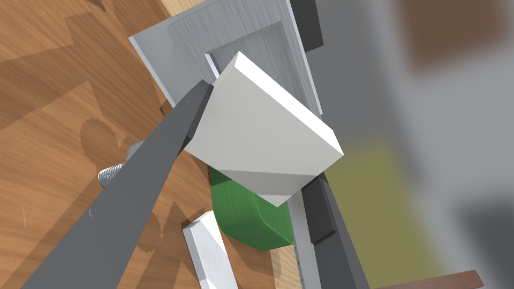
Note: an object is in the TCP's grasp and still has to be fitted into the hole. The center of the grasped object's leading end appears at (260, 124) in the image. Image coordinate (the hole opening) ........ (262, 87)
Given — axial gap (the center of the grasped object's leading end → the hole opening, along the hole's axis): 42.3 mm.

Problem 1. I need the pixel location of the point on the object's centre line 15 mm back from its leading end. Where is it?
(259, 140)
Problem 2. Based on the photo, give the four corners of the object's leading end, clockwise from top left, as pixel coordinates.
(239, 50), (332, 129), (275, 179), (185, 119)
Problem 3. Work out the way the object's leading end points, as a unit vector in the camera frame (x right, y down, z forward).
[0.00, -0.55, 0.83]
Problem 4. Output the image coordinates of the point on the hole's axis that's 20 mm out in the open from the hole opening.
(262, 100)
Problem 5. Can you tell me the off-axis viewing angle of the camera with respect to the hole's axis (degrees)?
21
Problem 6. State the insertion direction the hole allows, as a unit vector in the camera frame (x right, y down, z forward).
[0.00, -0.55, 0.83]
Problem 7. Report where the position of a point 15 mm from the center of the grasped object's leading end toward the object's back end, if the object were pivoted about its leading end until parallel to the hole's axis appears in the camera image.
(259, 140)
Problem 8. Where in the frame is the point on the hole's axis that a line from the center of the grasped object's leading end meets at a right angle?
(262, 119)
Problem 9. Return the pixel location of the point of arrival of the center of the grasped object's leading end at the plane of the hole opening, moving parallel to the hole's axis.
(260, 92)
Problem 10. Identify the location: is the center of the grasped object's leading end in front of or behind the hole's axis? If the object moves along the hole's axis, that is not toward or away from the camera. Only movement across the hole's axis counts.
behind
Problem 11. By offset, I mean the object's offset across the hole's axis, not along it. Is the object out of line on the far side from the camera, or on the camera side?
On the far side from the camera, 3 mm.
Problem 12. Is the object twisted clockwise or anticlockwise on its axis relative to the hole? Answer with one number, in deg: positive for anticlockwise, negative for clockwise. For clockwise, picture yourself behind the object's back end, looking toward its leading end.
28
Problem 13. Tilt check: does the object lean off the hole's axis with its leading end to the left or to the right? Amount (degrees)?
0°
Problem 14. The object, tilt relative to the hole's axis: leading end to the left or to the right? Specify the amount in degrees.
0°
